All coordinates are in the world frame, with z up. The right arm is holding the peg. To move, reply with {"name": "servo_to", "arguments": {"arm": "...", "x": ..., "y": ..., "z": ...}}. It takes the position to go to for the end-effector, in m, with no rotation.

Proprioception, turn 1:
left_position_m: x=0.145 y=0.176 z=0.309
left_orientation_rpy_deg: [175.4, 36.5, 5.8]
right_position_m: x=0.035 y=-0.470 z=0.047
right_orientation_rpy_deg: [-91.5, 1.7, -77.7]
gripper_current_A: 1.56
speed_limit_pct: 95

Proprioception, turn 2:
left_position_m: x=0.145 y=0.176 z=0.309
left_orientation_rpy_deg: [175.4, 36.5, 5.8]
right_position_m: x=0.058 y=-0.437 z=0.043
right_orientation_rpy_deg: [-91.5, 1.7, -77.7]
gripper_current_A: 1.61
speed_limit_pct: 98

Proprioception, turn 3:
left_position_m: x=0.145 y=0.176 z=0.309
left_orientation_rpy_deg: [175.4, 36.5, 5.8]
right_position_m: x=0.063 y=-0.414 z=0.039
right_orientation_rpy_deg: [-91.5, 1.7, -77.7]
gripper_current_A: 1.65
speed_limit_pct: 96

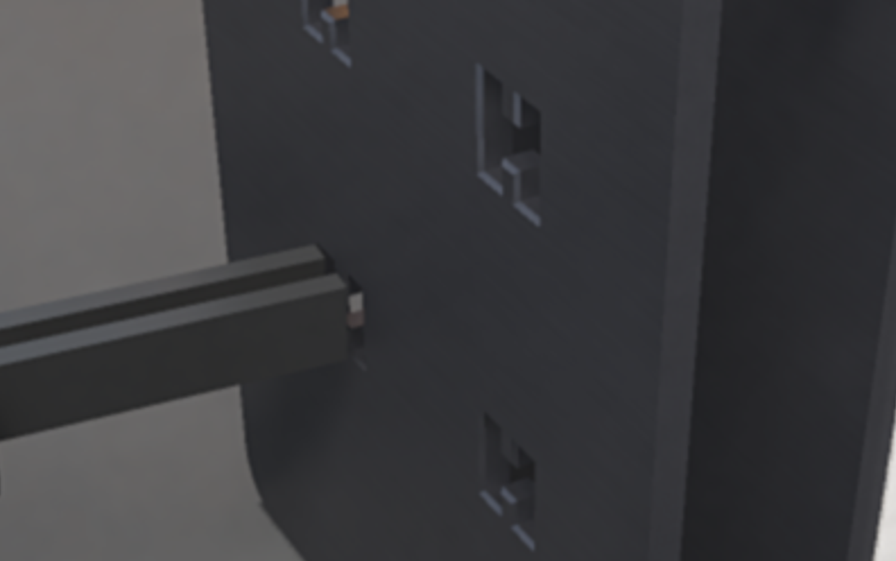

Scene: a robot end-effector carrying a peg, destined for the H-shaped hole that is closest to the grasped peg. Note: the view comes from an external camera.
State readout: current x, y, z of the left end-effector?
x=0.145 y=0.176 z=0.309
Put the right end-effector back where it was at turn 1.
{"name": "servo_to", "arguments": {"arm": "right", "x": 0.035, "y": -0.470, "z": 0.047}}
